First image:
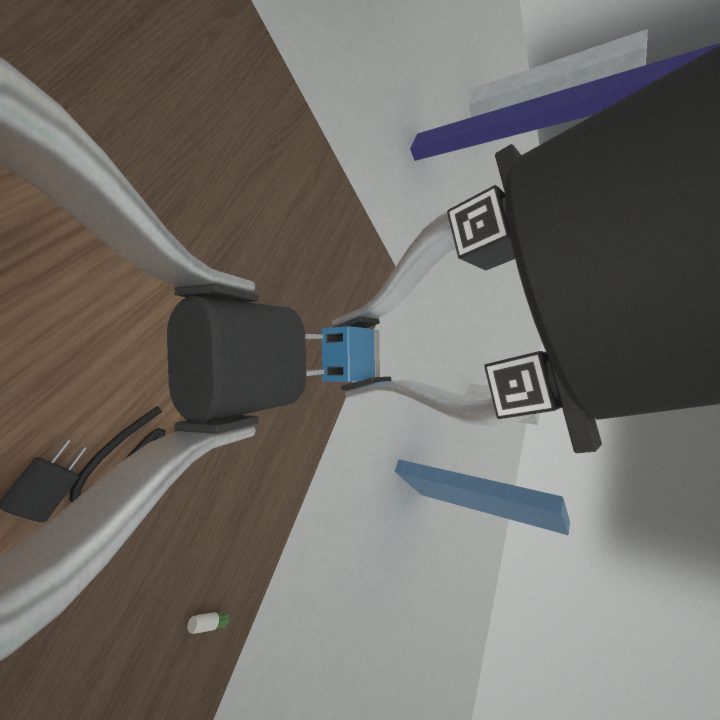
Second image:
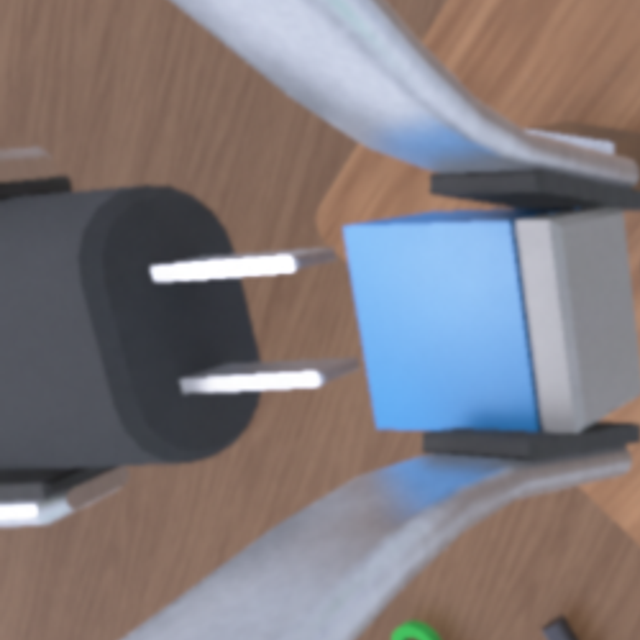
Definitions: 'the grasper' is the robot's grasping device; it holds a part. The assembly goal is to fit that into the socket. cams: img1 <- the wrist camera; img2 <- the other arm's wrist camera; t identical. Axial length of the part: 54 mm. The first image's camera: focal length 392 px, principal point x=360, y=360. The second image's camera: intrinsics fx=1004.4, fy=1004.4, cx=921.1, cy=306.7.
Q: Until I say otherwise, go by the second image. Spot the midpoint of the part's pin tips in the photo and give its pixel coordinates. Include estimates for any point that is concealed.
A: x=329, y=315

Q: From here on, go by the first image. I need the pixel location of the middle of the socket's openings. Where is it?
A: x=334, y=354

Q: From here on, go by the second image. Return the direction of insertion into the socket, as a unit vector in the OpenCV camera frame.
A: [0.97, -0.01, -0.23]

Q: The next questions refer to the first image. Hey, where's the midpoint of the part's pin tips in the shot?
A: x=317, y=354

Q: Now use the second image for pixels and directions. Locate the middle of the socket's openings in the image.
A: x=403, y=315

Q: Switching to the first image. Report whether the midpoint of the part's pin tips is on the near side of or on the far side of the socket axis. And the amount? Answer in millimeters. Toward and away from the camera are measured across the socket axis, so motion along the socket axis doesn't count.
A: 1 mm to the far side

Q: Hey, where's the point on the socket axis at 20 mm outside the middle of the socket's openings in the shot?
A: x=299, y=353

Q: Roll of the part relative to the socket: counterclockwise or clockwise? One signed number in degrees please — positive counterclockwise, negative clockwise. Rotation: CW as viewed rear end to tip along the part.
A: -1

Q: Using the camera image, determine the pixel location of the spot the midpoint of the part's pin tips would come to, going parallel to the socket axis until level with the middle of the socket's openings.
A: x=333, y=354

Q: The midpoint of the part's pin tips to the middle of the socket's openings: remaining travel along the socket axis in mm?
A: 10 mm

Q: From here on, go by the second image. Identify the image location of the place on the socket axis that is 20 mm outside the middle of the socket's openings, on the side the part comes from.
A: x=250, y=316

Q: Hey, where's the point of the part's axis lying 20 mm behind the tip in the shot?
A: x=174, y=325

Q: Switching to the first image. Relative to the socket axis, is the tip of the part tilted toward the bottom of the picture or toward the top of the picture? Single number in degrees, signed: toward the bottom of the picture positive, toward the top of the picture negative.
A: -2

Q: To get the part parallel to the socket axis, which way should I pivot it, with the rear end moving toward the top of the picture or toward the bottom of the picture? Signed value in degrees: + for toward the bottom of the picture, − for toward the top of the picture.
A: -2

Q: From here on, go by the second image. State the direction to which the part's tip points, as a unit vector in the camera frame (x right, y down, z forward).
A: [0.98, -0.06, -0.18]

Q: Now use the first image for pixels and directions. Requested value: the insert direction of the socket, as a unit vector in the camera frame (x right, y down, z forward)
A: [0.54, 0.00, 0.84]

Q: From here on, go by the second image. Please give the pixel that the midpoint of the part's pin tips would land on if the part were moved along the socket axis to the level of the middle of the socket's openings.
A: x=407, y=314

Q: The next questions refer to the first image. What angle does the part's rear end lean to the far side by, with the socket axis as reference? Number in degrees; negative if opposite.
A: -4

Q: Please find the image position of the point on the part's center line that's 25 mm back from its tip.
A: x=269, y=356

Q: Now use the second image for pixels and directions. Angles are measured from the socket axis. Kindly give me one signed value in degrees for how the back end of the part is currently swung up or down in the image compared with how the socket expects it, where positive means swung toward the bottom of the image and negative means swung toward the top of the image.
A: +3°

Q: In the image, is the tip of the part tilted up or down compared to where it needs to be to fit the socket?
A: up
